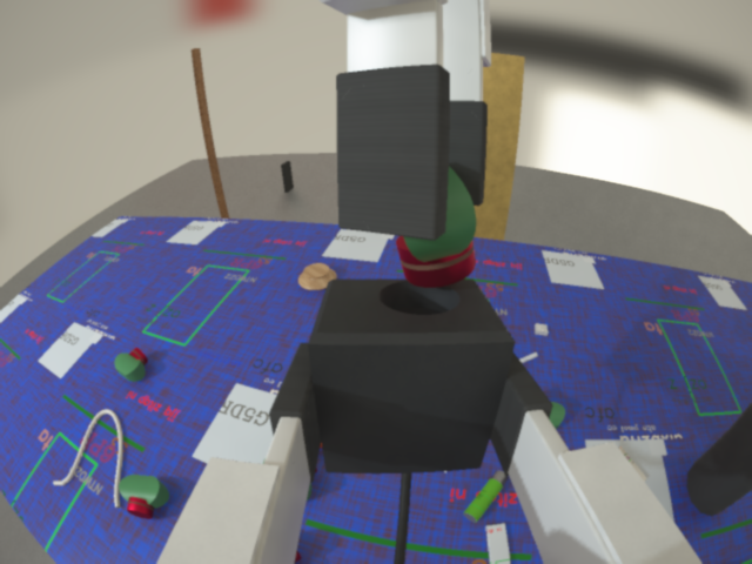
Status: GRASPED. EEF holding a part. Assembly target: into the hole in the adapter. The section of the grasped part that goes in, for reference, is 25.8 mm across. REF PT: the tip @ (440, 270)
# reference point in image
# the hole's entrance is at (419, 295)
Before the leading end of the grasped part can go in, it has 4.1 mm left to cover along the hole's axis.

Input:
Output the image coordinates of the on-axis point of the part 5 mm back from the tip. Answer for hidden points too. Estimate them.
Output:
(437, 257)

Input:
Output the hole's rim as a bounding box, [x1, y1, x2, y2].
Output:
[379, 280, 459, 314]

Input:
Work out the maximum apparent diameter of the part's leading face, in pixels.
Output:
69 px

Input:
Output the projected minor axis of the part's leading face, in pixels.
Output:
31 px

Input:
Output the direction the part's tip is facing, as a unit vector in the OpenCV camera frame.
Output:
[0.26, 0.87, 0.43]

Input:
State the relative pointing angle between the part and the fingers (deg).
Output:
15 degrees

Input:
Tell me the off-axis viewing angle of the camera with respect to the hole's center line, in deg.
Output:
65 degrees

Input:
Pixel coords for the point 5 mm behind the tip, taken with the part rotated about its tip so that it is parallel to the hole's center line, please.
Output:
(441, 256)

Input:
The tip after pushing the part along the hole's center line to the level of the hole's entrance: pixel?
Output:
(439, 280)

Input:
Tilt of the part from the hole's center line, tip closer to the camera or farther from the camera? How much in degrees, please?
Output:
farther, 6 degrees

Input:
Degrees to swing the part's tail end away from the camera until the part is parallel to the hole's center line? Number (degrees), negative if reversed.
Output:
+6

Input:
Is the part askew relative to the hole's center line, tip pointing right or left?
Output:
right

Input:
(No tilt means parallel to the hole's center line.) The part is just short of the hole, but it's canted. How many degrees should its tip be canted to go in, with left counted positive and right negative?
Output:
+14°

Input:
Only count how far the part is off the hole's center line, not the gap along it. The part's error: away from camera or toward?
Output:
Away from the camera.

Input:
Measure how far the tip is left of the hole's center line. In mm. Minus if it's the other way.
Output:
-6
